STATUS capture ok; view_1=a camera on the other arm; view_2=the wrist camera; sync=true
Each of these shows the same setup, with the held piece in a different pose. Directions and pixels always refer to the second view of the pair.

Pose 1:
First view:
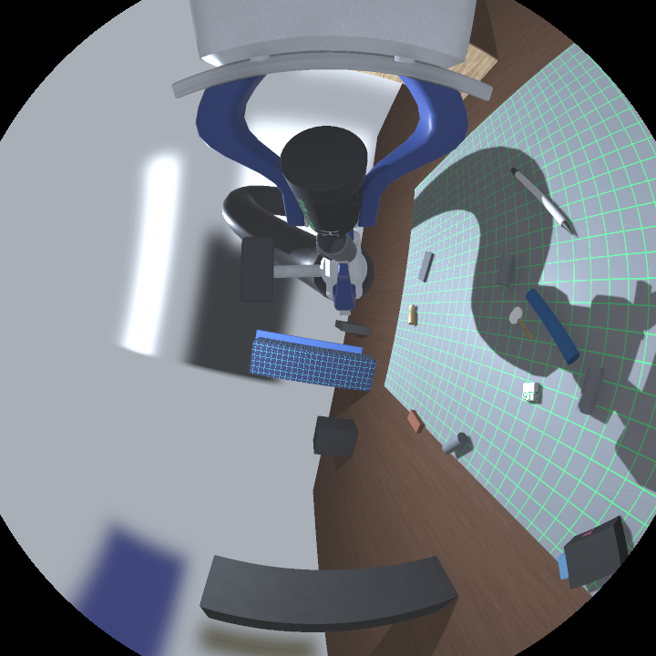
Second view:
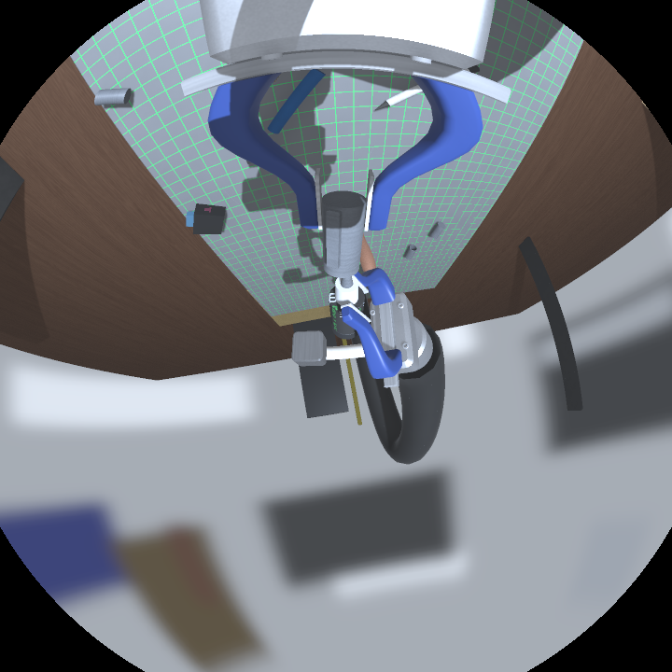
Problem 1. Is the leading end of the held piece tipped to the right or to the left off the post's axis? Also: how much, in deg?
3 degrees left
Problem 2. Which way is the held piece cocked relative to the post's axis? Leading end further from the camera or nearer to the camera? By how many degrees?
10 degrees nearer
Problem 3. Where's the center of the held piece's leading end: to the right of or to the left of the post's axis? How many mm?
2.7 mm left

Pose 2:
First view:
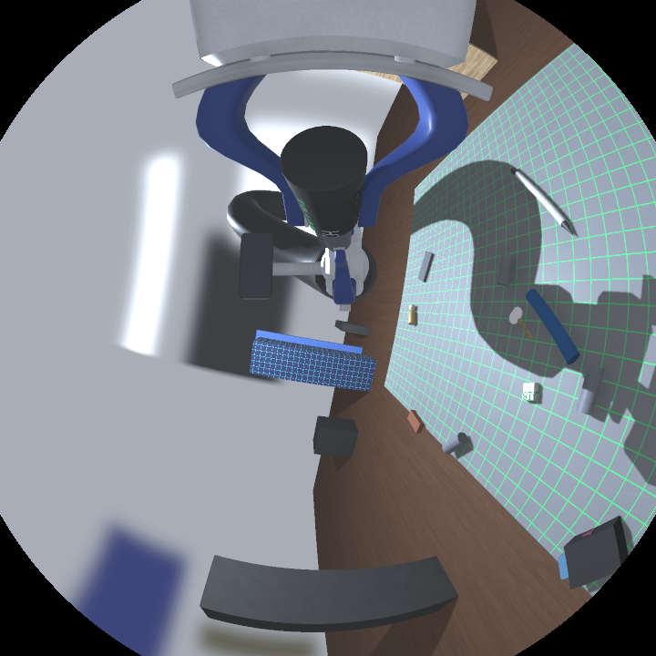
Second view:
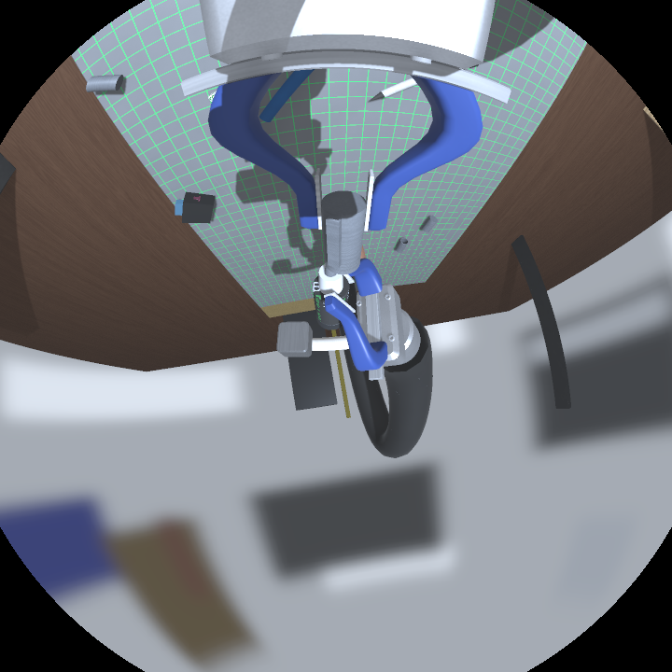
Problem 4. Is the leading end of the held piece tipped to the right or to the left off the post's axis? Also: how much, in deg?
1 degree right
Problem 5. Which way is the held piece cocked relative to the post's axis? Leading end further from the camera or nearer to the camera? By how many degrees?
2 degrees nearer
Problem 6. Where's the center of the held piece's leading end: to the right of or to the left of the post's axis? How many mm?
5.9 mm right
